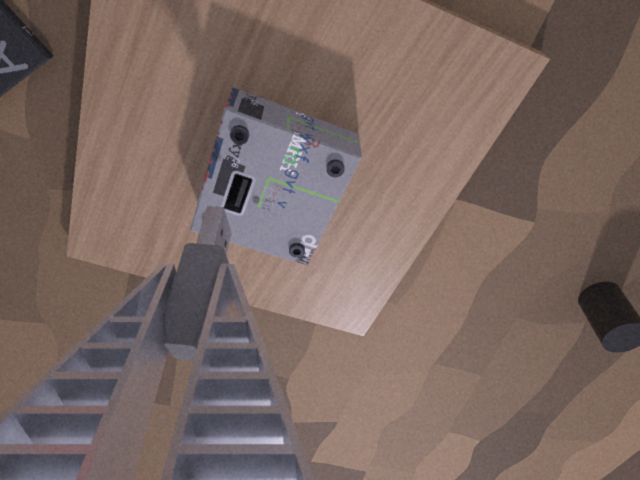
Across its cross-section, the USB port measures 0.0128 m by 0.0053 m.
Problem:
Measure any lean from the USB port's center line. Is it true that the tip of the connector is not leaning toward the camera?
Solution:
No
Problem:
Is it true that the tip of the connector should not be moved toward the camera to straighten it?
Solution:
Yes
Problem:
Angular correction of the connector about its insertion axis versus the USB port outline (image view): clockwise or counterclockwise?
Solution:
clockwise
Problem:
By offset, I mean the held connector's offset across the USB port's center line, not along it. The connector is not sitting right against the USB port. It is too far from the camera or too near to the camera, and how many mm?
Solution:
Too far from the camera, by 1 mm.
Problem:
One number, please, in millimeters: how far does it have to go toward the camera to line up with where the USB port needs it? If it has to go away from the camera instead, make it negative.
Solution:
+1 mm
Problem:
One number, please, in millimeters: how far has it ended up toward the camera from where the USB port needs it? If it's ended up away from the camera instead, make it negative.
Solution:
-1 mm
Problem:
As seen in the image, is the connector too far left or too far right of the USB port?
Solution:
Too far left
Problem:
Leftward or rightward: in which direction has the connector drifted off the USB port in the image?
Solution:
Leftward
